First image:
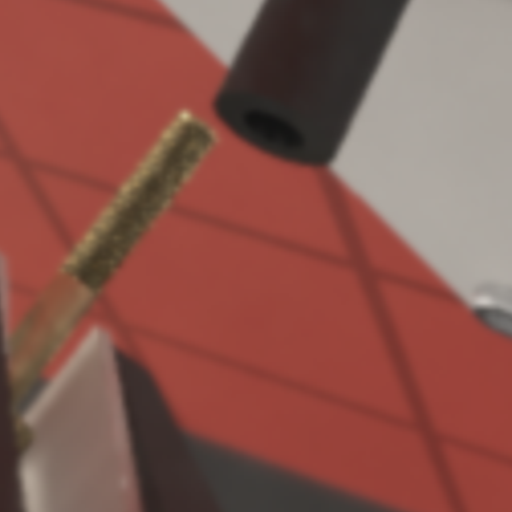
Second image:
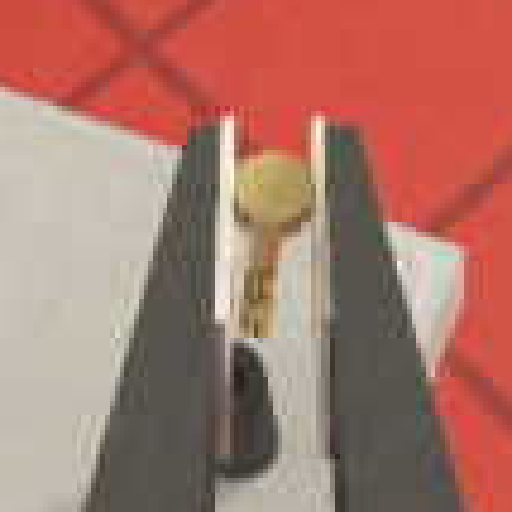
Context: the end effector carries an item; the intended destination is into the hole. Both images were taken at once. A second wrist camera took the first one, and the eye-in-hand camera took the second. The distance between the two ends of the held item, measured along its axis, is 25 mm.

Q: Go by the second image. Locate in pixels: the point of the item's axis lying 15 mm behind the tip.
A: (265,244)
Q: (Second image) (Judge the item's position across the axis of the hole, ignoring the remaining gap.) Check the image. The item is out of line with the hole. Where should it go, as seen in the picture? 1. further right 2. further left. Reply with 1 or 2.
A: 2
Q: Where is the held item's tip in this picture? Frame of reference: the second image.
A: (254,326)
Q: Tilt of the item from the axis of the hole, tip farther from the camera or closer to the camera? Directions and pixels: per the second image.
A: Closer
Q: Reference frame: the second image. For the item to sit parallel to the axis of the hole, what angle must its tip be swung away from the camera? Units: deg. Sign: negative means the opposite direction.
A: +3.0
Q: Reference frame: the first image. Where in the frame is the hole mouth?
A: (273,129)
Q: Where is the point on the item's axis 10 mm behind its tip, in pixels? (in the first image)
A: (103,251)
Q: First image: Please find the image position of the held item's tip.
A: (198,127)
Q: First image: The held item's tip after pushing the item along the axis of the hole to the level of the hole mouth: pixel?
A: (200,122)
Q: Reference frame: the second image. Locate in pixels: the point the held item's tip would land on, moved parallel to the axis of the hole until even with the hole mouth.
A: (254,328)
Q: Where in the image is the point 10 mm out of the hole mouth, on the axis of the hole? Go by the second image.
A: (212,337)
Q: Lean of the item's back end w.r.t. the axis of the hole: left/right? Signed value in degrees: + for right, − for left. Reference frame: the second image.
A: +9.9
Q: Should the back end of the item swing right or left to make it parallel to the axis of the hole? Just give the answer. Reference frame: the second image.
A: Left
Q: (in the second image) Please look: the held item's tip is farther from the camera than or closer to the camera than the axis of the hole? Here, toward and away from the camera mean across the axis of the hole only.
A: Farther
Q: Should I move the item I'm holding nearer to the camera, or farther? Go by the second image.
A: I should move it nearer.
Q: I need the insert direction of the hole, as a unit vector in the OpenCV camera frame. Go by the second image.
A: [0.05, 0.58, 0.82]
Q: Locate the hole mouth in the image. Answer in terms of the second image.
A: (223,380)
